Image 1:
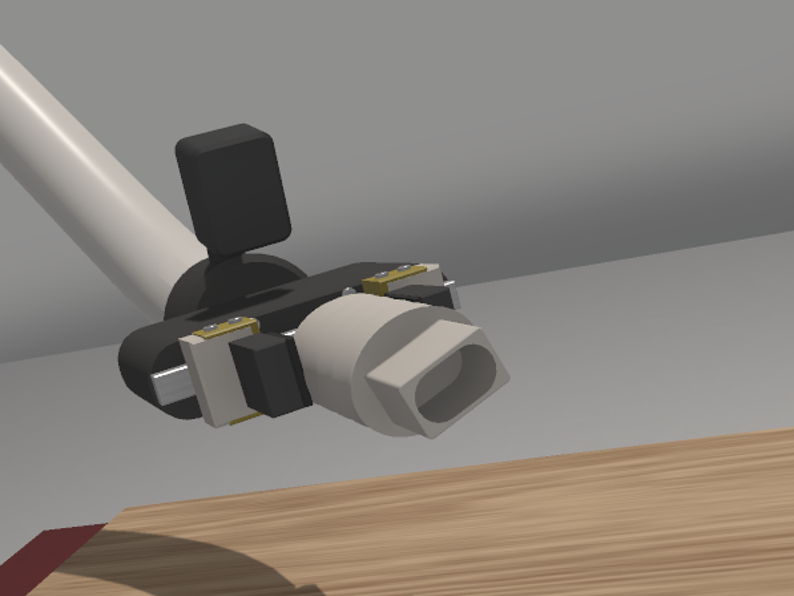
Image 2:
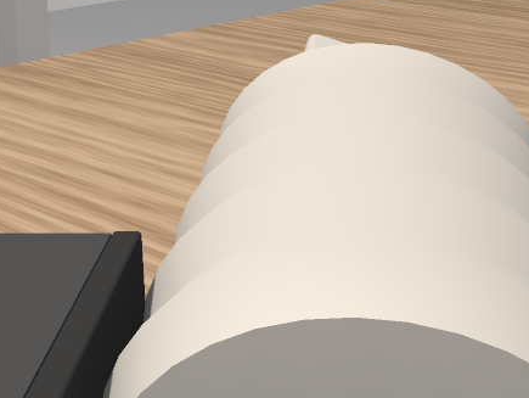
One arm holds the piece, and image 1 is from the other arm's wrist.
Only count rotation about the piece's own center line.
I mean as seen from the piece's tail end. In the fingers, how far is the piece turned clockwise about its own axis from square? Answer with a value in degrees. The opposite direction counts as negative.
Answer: 18

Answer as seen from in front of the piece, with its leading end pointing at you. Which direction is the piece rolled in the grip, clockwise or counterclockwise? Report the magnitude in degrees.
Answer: Counterclockwise, 18°

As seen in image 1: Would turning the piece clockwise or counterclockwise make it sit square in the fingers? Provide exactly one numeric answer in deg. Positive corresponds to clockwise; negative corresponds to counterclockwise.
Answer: 18
